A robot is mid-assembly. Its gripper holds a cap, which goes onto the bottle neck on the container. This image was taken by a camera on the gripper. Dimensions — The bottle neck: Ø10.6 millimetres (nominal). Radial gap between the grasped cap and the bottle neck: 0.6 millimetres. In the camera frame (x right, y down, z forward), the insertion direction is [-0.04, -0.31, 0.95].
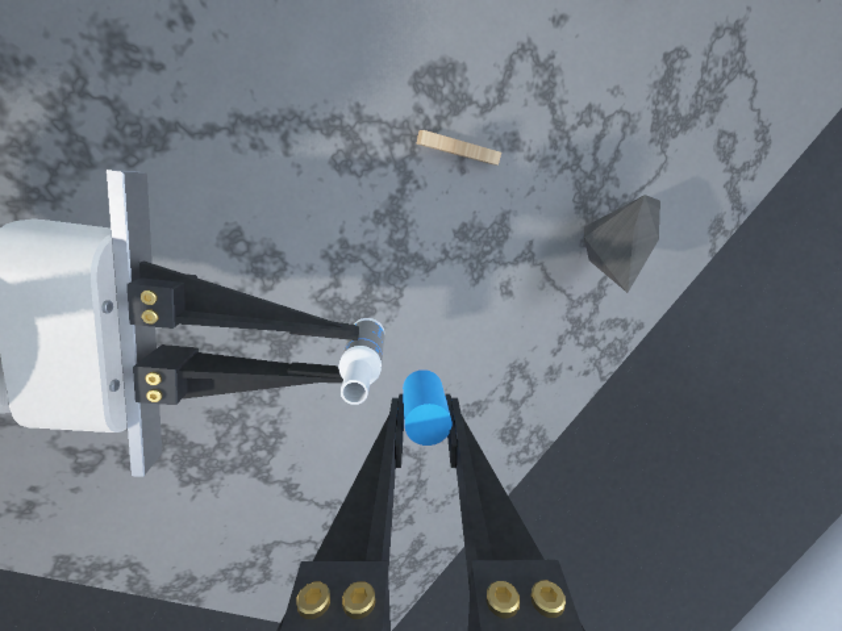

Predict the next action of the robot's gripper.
Move the cap 25.9 mm to the left and 3.8 mm further from the camera. Then push it straight on.

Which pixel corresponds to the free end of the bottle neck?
(354, 392)

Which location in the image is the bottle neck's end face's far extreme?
(353, 404)

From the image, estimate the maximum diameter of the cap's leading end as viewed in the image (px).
39

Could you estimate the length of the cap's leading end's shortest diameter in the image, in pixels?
36

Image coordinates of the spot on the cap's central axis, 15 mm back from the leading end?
(425, 406)

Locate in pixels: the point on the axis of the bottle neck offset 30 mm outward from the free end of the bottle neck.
(343, 439)

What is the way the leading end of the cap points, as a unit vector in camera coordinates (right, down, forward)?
[-0.06, -0.28, 0.96]

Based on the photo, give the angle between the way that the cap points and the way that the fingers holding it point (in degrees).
6

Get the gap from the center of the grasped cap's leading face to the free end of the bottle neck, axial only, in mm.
0.4

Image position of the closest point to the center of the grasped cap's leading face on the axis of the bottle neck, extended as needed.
(354, 393)

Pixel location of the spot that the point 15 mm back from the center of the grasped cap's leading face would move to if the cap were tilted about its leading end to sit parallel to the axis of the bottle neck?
(424, 408)

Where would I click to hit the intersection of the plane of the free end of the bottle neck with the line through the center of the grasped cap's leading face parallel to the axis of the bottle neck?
(422, 387)
